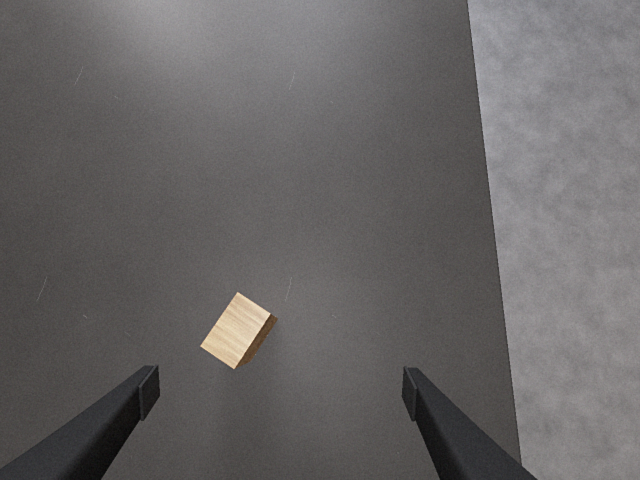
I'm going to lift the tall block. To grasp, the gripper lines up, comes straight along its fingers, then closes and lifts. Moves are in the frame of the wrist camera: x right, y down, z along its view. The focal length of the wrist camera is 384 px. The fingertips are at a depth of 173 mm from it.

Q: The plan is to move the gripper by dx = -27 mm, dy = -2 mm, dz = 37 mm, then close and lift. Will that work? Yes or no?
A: Yes
